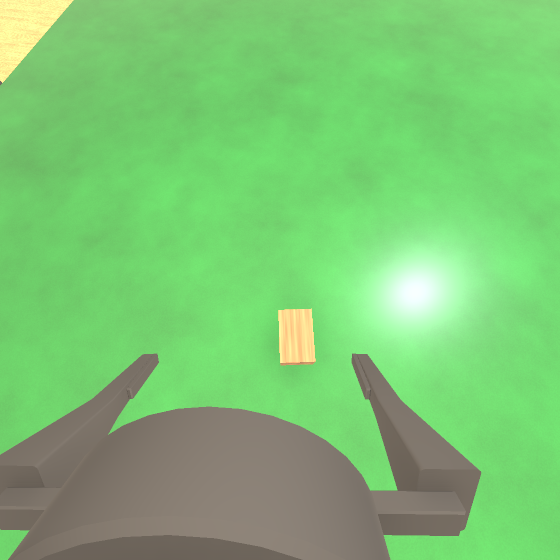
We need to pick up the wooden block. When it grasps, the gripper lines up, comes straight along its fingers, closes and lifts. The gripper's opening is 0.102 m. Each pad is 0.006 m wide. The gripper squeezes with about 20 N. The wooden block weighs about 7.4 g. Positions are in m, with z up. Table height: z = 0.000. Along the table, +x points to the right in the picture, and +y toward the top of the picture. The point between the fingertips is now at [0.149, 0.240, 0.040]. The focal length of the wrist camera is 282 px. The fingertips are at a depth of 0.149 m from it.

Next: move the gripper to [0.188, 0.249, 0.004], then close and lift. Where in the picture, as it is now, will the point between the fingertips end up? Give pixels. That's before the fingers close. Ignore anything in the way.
[319, 349]

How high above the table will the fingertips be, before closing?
0.004 m

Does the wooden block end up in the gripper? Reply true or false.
true
